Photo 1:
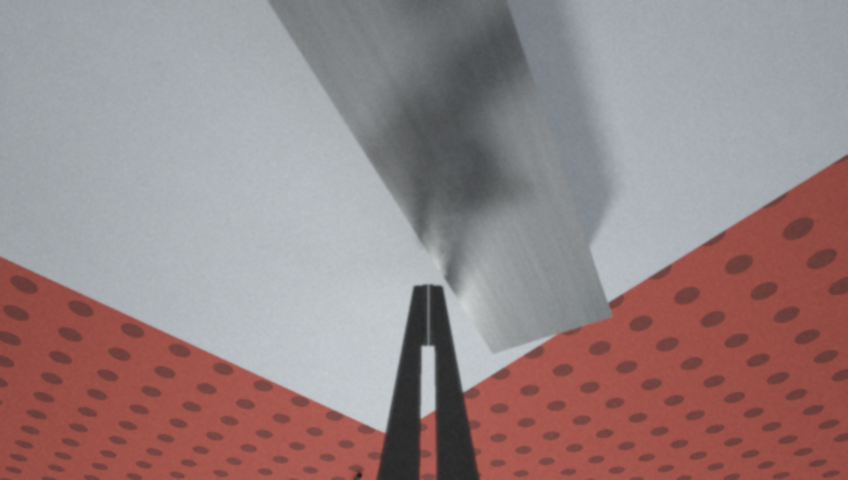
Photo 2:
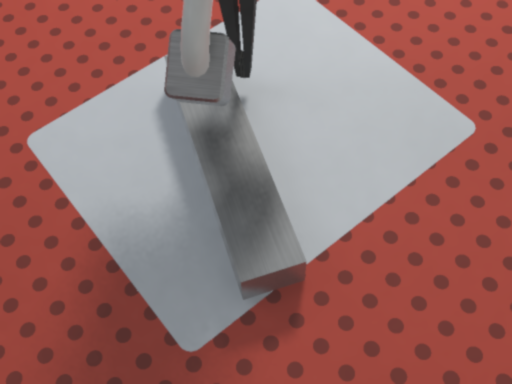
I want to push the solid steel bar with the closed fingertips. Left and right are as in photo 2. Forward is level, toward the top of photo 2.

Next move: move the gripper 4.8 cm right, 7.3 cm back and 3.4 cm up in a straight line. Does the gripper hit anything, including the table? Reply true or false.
false
